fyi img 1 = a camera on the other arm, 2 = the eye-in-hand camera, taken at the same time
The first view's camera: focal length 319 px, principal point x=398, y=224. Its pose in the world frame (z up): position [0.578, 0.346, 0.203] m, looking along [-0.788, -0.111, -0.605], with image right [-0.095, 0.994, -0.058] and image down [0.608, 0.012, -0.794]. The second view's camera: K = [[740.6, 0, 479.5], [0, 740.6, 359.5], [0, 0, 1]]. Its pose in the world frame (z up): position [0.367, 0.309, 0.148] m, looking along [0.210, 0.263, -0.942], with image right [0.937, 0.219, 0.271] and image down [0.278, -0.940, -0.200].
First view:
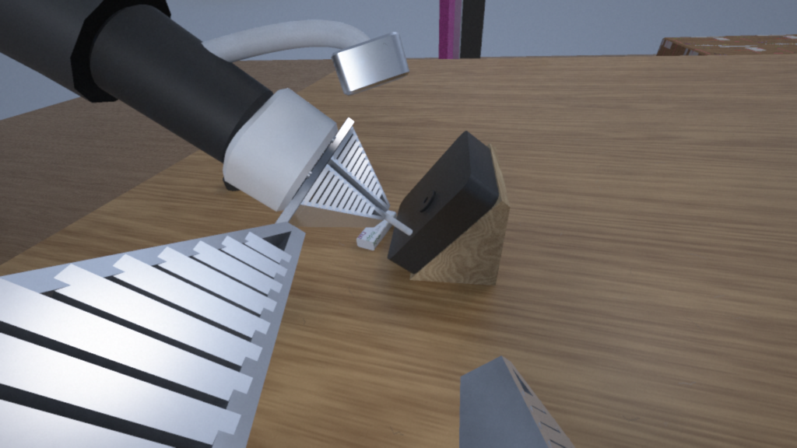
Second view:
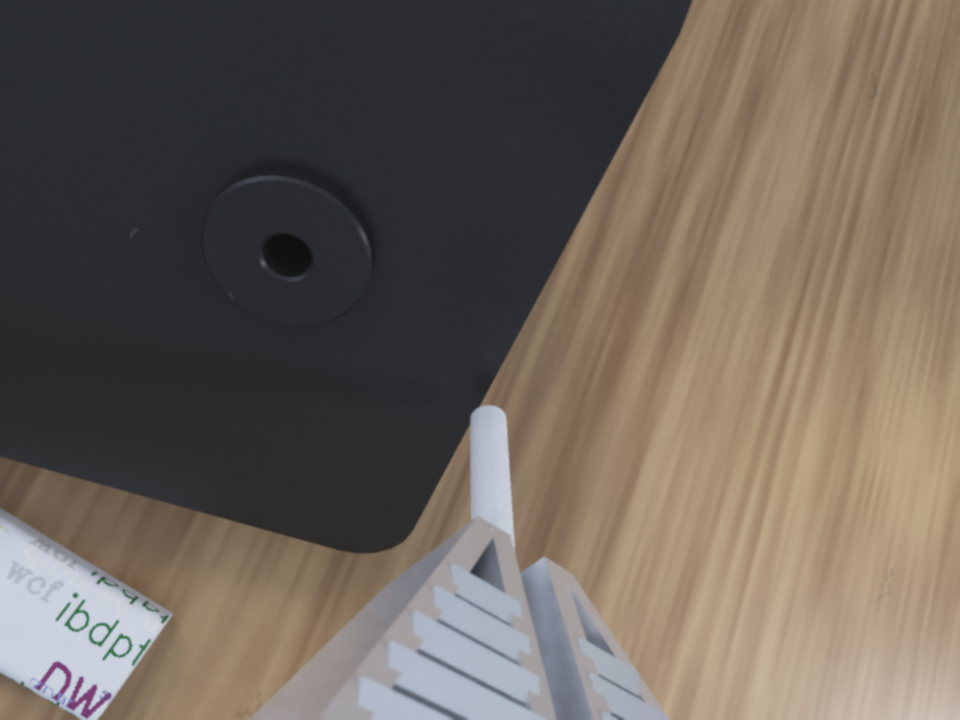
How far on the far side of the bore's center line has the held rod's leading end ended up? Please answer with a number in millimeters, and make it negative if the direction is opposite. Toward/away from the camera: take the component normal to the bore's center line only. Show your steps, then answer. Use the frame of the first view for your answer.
The first view: tip at x=411, y=233, bore at x=425, y=200
The second view: tip at x=488, y=417, bore at x=286, y=257
Let g be the gap along the axis, d the offset away from the first view's camera, and s the offset downward in the first view
s ≈ 27.8 mm
In the first view it looks -5.0 mm out along the axis: 0.96 g + 0.29 d - 0.02 s = -5.0
In the second view it looks 33.0 mm across the axis (right is positive): -0.75 d + 0.66 s = 33.0
Solving: g = 1.3 mm, d = -19.5 mm
Final answer: -19.5

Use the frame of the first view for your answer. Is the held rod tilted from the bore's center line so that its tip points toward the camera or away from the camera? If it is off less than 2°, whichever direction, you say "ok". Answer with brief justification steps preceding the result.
If it were straight, the held rod would be seen about 72° from end-on
It's seen about 69° from end-on
Its back end leans 72 - 69 = 3° toward the camera, so its tip points away from the camera
Final answer: away

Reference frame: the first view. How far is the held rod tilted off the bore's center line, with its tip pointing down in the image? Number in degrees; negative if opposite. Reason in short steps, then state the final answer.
Tip at x=411, y=233
20 mm back along its center line: x=389, y=219
If it were straight, that would be at x=389, y=219
The difference has a component of 0.5 px up in the image
At about 1.35 px/mm, that's 0.5 / 1.35 = 0.4 mm
Its back end leans asin(0.4 / 20) = 1° that way, so its tip points down in the image
Final answer: 1

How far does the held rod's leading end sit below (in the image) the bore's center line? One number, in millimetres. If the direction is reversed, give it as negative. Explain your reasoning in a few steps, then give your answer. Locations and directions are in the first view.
Tip at x=411, y=233, bore at x=425, y=200
Gap along the axis ≈ 1.1 mm
Pushed straight in, it lands at x=412, y=233
Its miss has a component of 35.4 px down in the image
Scale that way ≈ 1.28 px/mm
Offset = 35.4 / 1.28 = 27.7 mm
Final answer: 27.7
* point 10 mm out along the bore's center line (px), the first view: x=415, y=193
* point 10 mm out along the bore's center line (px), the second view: x=263, y=303
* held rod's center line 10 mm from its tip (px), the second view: x=489, y=468
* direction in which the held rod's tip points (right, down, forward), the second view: [-0.01, -0.58, 0.81]
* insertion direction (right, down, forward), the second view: [0.04, -0.61, 0.80]
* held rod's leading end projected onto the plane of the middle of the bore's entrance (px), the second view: x=488, y=411

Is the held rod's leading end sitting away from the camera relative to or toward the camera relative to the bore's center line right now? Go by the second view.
away

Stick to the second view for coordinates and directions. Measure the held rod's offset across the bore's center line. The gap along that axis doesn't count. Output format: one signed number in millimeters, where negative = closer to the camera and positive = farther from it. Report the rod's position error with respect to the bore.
17.1
